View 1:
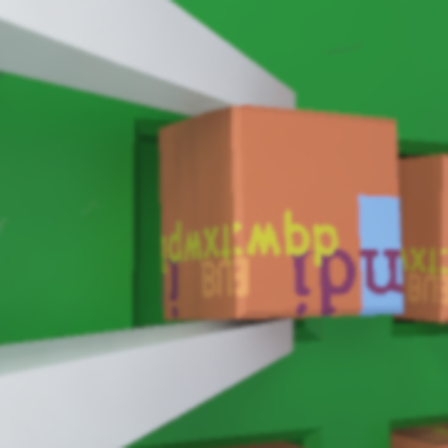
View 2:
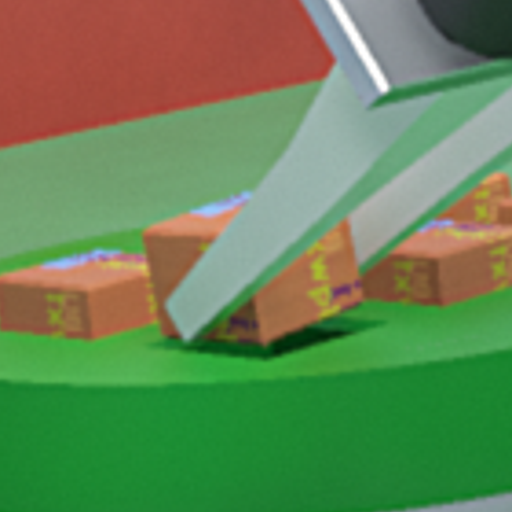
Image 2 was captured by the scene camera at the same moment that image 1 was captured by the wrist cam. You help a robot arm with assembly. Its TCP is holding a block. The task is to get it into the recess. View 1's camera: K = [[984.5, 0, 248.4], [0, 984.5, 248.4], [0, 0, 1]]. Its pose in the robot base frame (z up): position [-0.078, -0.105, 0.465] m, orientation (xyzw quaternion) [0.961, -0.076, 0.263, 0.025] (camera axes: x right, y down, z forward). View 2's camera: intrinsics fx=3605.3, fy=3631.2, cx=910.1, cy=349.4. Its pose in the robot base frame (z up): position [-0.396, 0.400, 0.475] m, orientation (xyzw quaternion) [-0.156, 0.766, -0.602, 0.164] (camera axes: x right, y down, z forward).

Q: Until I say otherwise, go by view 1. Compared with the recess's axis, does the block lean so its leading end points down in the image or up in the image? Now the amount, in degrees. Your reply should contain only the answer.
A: Down, 4 degrees
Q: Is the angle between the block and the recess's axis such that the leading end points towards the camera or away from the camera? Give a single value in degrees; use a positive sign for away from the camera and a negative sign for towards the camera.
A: -2
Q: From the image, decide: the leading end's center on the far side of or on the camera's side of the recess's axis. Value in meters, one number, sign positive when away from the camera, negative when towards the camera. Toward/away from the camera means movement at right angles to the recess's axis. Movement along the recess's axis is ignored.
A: 0.000
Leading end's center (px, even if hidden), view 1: [239, 226]
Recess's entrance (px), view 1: [234, 235]
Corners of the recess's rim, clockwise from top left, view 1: [147, 133], [314, 145], [312, 328], [145, 335]
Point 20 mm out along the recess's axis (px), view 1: [312, 234]
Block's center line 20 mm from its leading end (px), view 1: [324, 212]
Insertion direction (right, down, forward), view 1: [-0.51, -0.01, 0.86]
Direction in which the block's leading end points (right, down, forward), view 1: [-0.53, 0.07, 0.84]
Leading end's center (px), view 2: [263, 322]
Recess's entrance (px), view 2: [267, 334]
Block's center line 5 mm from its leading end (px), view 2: [258, 295]
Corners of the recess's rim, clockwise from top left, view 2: [157, 344], [268, 312], [377, 323], [267, 357]
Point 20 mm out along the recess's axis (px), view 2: [256, 224]
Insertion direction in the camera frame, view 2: [0.06, 0.97, 0.22]
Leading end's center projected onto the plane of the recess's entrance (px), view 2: [264, 335]
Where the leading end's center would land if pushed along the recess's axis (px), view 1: [231, 226]
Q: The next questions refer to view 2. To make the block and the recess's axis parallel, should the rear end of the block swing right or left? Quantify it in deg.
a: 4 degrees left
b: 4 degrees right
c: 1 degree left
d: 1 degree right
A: b
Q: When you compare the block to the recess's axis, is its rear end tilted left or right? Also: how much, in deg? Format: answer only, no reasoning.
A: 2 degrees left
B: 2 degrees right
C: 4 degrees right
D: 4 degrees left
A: D
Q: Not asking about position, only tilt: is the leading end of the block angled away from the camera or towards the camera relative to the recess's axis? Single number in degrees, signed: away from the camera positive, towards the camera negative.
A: 2
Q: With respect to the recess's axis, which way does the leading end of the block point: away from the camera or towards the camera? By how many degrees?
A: Away, 2 degrees
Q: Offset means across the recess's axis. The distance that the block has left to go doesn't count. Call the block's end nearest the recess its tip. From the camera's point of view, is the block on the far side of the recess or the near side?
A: The near side
